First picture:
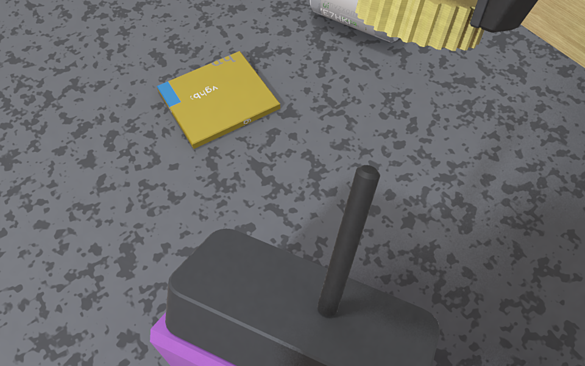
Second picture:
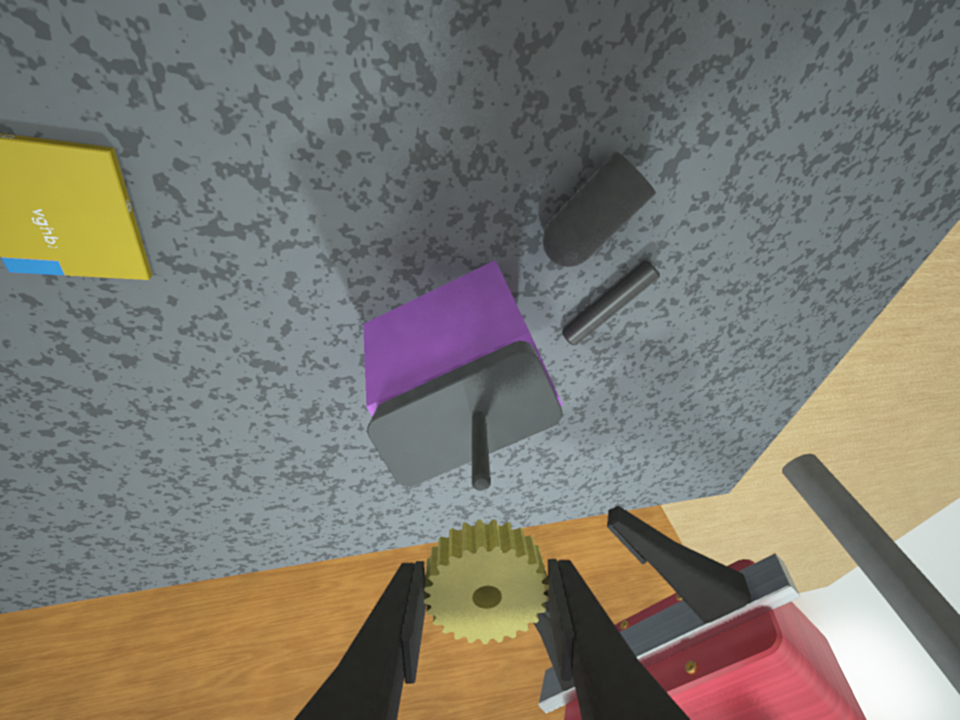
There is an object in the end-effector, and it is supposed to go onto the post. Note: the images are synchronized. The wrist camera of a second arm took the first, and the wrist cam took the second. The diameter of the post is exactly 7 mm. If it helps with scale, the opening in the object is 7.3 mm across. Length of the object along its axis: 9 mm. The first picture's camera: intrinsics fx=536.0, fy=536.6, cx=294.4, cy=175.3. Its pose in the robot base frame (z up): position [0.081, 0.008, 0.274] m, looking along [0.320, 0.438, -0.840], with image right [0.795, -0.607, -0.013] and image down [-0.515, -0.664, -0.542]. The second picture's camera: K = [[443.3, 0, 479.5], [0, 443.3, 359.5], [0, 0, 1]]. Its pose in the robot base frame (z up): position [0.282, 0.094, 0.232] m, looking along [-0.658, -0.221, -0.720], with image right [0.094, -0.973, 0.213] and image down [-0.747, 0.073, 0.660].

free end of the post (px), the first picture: (369, 169)
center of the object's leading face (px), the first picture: (417, 24)
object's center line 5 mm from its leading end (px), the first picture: (423, 4)
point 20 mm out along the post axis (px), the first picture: (388, 104)
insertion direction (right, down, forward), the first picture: [-0.18, 0.83, 0.52]
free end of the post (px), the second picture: (481, 484)
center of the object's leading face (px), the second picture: (484, 567)
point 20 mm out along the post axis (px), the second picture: (482, 521)
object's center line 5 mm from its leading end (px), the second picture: (486, 582)
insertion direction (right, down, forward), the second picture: [-0.02, -0.30, 0.95]
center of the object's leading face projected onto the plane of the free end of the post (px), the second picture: (481, 479)
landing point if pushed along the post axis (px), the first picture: (373, 167)
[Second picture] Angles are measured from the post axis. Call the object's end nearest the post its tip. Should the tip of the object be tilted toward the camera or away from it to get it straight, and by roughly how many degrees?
Away from the camera, 2°
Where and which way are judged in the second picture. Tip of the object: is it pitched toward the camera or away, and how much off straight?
Toward, 2°
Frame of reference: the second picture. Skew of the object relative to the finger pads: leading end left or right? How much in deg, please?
left, 3°
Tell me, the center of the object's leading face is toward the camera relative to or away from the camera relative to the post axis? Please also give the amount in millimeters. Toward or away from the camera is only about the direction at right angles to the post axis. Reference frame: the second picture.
toward, 1.8 mm
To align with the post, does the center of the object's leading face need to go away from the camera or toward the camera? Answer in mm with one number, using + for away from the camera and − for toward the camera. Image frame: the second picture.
1.8
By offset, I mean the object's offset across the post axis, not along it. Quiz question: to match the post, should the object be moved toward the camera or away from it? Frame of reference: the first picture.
Toward it
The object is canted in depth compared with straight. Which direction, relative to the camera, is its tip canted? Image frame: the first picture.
Away from the camera
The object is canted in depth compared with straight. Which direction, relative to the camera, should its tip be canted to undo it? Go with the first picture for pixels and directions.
Toward the camera
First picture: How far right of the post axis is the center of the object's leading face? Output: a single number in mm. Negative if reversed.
1.0
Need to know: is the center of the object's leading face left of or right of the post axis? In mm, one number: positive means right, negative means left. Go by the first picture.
1.0
